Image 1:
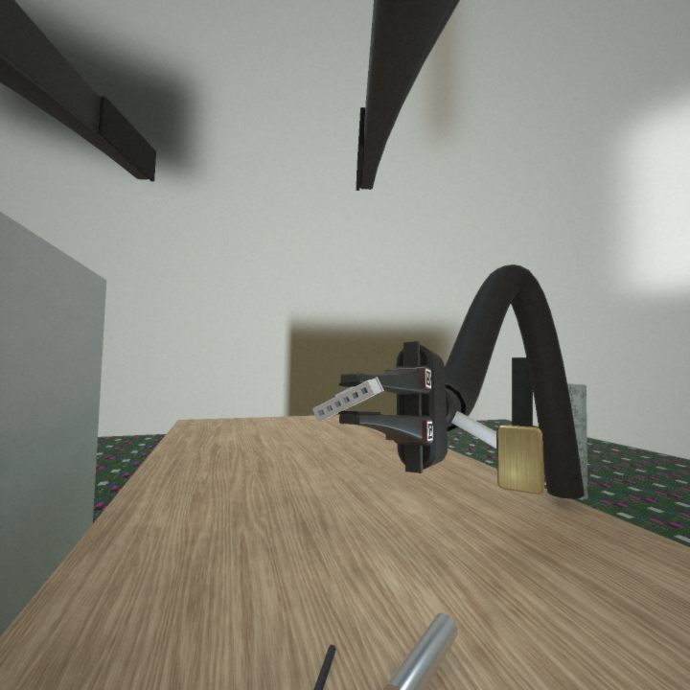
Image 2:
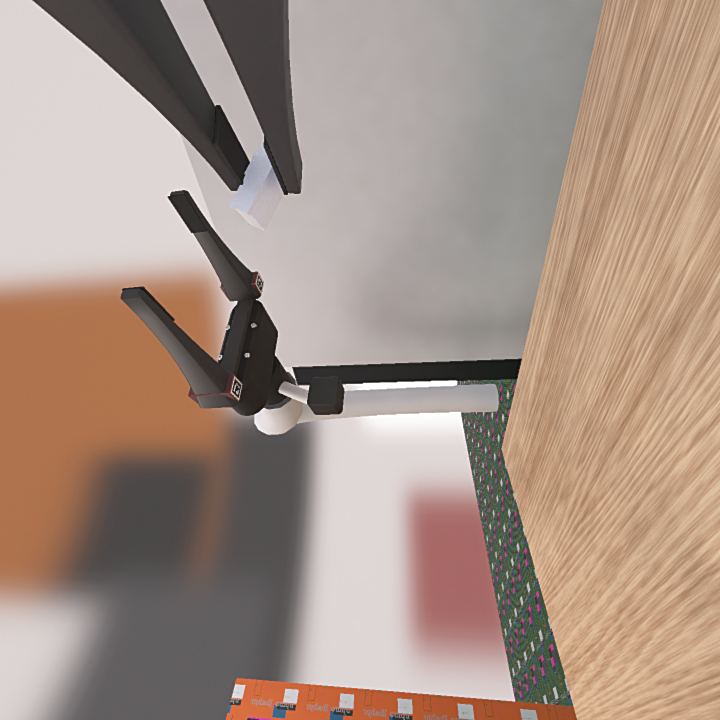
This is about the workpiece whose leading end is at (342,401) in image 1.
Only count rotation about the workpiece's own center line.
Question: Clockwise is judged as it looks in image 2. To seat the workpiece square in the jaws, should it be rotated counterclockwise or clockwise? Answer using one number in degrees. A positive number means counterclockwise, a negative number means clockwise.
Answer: 24
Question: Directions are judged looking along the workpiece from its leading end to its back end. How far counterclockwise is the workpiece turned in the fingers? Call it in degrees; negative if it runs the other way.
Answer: 24
